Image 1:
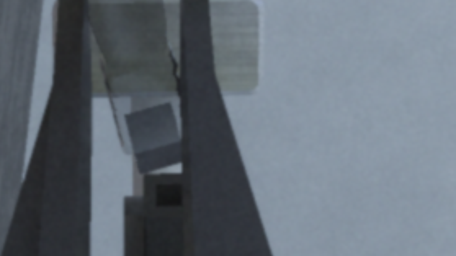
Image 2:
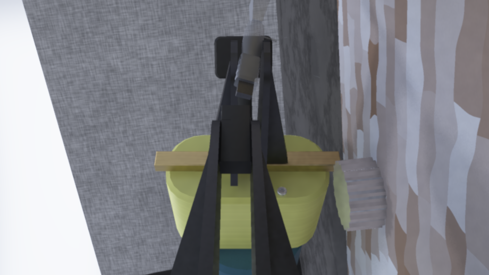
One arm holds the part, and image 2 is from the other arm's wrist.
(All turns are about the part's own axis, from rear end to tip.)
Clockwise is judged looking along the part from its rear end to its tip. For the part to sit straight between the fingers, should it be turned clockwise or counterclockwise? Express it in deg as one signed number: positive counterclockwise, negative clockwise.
-14
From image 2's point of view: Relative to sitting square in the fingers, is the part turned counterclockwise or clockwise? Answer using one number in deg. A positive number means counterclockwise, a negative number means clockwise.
-14
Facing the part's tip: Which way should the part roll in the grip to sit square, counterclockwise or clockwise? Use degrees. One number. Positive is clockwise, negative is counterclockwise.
-14
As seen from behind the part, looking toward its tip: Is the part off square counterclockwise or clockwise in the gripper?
Counterclockwise
